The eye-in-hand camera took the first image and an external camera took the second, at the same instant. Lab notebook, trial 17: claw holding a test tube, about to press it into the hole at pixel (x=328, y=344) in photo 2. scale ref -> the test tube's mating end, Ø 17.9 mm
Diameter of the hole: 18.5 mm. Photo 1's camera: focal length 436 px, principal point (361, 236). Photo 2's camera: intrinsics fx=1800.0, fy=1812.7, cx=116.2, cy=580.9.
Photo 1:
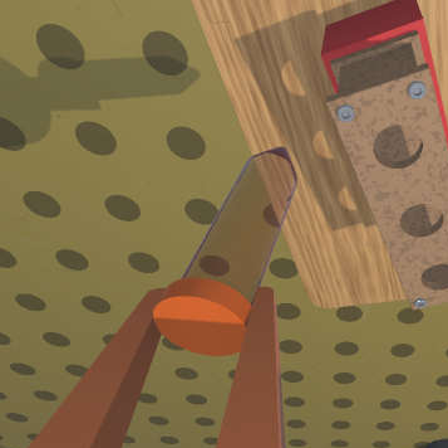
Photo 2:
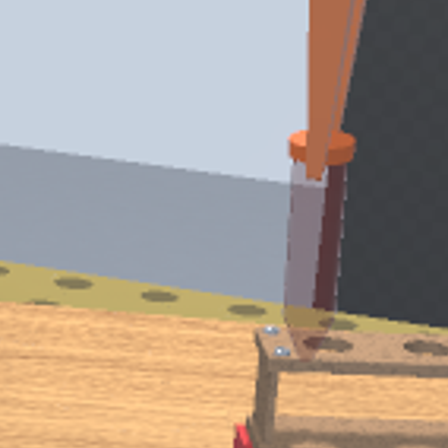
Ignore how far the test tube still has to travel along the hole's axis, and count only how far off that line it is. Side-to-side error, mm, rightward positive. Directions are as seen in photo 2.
-7.3 mm
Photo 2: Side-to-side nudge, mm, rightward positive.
7.3 mm
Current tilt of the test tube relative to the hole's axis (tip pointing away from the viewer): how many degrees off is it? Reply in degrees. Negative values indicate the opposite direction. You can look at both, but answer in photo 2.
6
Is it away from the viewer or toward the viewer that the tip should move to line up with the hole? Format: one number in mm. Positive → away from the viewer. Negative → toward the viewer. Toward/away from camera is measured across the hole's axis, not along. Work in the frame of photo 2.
41.5
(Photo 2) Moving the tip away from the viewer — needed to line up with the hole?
Yes
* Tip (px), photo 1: (281, 151)
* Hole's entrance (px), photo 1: (397, 147)
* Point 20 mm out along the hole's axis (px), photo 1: (401, 178)
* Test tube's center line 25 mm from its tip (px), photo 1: (263, 192)
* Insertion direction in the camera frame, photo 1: [-0.01, -0.67, 0.74]
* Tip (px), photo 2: (305, 359)
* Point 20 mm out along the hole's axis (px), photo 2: (334, 291)
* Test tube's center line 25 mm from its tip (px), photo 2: (310, 291)
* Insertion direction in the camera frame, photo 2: [-0.06, 0.90, 0.42]
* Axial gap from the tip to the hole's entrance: 6.4 mm
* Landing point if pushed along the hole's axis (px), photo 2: (303, 377)
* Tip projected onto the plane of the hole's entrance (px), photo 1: (284, 142)
